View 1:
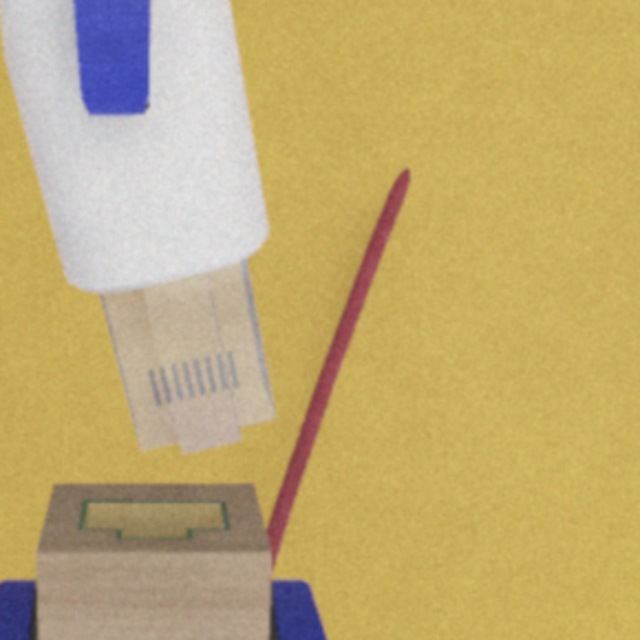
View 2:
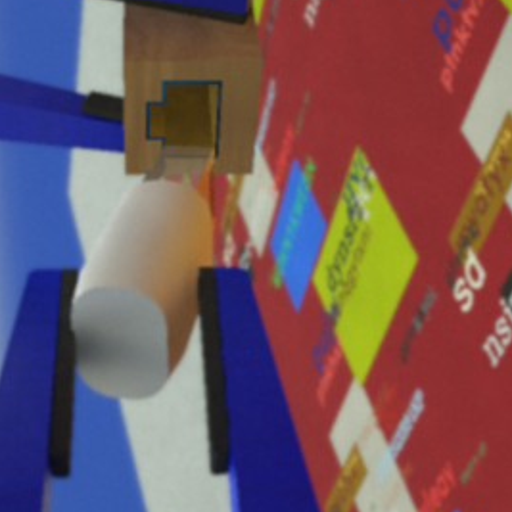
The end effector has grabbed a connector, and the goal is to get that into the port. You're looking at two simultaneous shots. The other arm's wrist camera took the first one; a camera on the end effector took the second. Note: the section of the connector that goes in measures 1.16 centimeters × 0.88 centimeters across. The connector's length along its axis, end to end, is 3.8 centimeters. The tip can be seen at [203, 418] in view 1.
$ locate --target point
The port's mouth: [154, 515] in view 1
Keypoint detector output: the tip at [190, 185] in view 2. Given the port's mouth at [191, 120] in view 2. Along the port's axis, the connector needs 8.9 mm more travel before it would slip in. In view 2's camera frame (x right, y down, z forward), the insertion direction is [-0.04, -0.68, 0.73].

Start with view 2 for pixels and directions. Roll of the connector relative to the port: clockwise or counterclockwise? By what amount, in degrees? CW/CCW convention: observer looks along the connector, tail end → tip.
counterclockwise, 4°

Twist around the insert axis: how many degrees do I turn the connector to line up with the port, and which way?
4°, clockwise

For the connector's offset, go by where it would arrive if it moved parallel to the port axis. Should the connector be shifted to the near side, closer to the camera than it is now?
Yes

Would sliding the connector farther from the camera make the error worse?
Yes

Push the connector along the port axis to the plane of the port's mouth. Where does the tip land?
[187, 145]

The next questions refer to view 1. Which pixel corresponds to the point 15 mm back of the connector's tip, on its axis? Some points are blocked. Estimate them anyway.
[167, 254]

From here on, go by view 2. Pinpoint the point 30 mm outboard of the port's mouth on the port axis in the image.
[202, 271]

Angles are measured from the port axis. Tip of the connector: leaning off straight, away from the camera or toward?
Away

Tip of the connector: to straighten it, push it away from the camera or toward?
Toward

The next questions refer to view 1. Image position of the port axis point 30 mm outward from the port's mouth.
[154, 160]

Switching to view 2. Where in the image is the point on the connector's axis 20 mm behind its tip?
[158, 258]

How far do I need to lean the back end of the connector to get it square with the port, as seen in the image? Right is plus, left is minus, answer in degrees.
13°

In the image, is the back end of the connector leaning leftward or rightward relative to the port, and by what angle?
Leftward, 13°

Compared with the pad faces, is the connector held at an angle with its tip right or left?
right

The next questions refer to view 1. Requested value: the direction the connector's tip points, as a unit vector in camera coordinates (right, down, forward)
[0.20, 0.81, 0.56]

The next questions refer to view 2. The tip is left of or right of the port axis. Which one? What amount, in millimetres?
left, 0.7 mm

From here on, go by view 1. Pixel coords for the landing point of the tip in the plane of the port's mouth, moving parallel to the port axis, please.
[202, 516]

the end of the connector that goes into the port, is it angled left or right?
right

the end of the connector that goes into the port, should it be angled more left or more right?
left
